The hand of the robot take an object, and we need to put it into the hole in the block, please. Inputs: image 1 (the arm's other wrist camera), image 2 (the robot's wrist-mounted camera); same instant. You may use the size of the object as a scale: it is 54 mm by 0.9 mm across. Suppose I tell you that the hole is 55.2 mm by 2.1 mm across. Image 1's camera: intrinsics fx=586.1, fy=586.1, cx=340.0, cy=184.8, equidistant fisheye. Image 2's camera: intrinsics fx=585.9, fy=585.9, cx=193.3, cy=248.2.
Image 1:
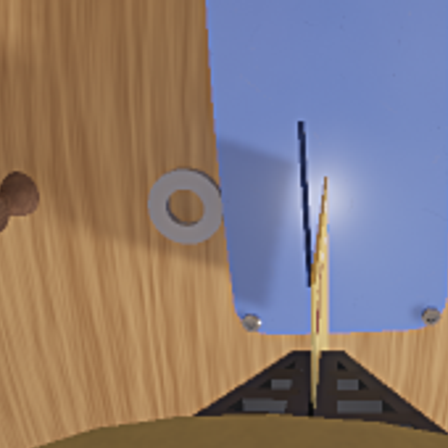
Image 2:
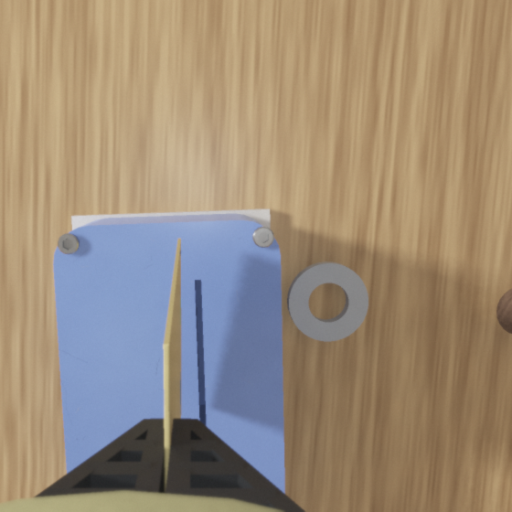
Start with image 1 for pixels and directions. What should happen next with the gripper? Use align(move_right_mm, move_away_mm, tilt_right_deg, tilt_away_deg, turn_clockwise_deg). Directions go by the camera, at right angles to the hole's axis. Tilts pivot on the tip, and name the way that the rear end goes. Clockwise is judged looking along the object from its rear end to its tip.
align(-7.8, -14.3, 1, 5, -2)
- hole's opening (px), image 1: (305, 208)
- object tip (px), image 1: (326, 261)
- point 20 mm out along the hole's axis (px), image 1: (302, 232)
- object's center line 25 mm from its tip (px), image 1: (324, 292)
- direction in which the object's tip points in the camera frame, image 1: [0.00, -0.21, 0.98]
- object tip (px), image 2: (179, 323)
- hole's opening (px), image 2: (200, 363)
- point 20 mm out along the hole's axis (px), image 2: (201, 385)
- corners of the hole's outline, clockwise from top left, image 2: (194, 280), (201, 280), (206, 443), (200, 444)
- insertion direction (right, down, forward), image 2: [0.01, -0.12, 0.99]
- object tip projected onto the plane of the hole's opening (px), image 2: (180, 318)
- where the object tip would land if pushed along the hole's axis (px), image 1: (326, 251)
